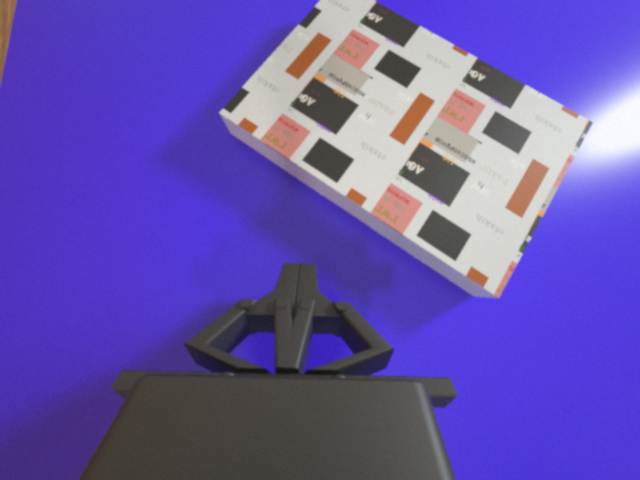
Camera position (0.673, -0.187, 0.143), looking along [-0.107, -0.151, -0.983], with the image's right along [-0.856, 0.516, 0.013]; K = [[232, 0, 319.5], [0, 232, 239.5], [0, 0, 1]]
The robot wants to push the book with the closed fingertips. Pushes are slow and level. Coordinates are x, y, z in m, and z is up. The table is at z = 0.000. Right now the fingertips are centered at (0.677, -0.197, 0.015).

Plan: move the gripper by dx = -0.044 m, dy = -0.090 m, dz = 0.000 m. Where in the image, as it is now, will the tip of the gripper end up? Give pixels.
(288, 111)

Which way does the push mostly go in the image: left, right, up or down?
up

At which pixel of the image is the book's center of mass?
(401, 128)

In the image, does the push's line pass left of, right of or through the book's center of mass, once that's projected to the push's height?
Left of it

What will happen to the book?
It slides, and turns clockwise by about 20° (seen from above).

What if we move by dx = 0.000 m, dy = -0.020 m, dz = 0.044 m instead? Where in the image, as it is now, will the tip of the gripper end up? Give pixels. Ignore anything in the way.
(264, 220)

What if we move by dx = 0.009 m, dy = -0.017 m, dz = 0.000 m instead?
(269, 254)

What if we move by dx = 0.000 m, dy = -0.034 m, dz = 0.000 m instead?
(269, 220)
